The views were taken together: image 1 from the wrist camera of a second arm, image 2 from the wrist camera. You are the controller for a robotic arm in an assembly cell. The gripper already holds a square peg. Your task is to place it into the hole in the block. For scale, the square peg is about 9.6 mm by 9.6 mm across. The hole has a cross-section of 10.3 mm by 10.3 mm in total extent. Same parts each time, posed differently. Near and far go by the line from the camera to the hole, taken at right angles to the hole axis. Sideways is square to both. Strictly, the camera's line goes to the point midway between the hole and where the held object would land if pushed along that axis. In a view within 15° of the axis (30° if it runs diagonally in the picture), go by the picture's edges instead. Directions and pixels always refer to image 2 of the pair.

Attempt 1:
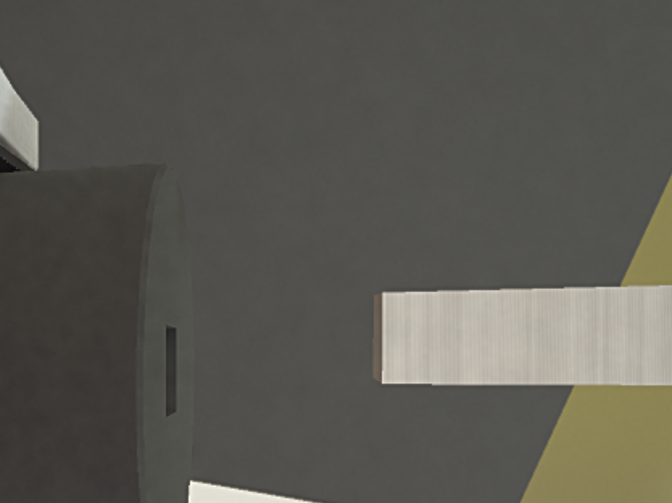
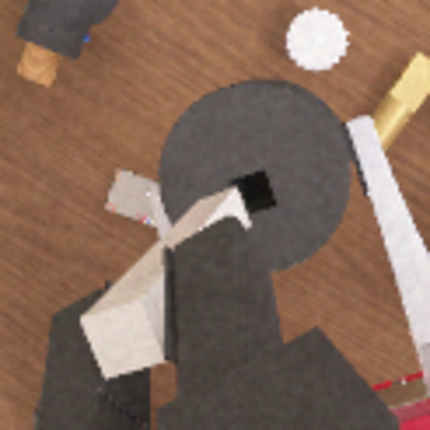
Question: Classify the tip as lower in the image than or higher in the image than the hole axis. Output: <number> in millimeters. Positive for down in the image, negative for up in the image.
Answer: 0.8

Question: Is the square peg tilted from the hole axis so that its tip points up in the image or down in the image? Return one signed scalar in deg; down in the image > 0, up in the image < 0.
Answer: -1

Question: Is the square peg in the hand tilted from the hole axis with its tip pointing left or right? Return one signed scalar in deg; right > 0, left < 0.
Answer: 0

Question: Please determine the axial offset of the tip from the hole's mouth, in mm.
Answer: 22.6 mm

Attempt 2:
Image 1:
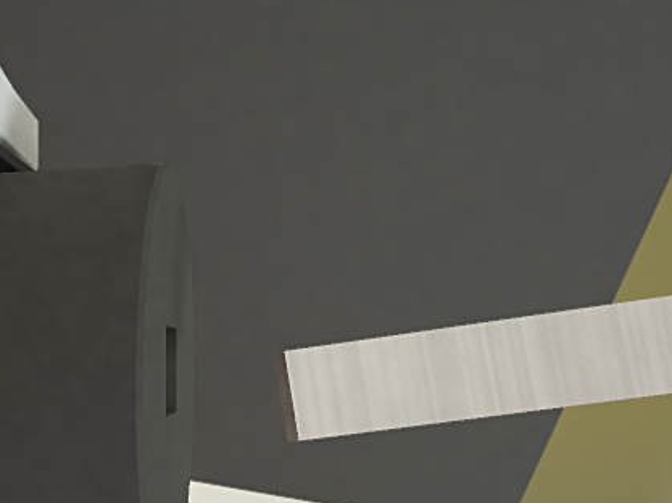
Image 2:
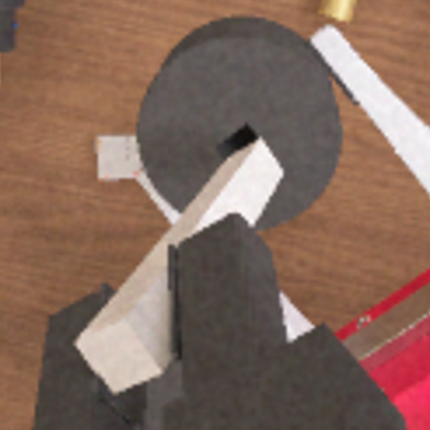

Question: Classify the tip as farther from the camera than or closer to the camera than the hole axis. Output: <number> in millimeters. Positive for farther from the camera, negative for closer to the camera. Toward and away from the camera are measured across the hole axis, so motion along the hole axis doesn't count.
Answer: -1.1

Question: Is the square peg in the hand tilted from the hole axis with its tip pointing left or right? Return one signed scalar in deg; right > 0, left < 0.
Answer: 11

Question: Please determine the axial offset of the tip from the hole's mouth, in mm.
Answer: 12.9 mm

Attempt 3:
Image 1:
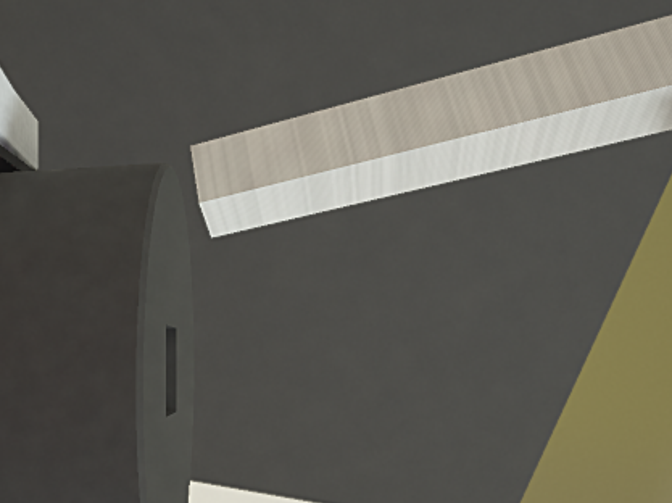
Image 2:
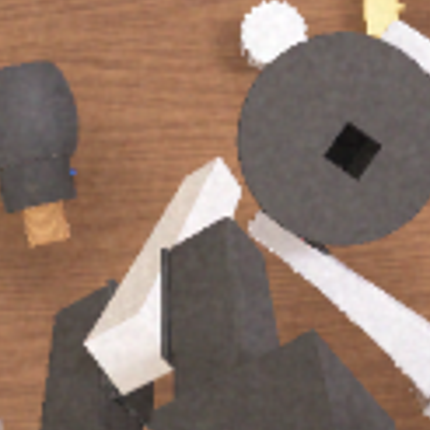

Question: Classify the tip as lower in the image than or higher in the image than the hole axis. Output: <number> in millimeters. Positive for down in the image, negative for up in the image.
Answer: 7.6

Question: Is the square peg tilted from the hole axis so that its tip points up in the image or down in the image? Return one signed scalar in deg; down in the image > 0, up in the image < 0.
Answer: -10

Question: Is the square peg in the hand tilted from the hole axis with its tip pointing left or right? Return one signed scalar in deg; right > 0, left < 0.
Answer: 4

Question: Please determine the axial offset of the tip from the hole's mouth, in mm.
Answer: 1.4 mm

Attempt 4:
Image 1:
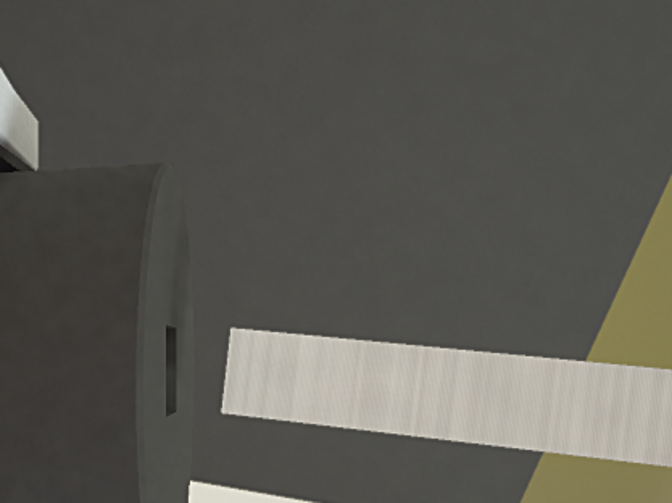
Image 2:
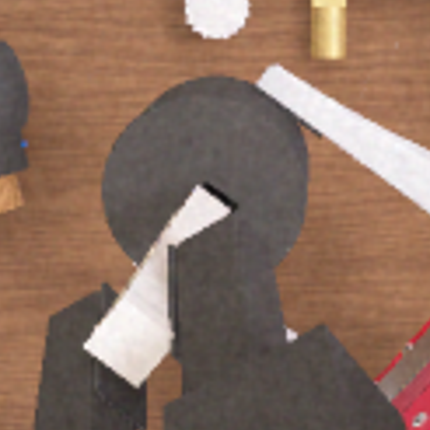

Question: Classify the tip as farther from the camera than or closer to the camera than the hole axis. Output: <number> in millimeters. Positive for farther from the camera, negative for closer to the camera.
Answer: -0.4

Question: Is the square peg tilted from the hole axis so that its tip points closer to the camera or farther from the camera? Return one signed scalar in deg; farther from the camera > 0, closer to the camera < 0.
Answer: 6

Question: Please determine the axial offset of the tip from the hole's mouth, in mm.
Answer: 6.3 mm
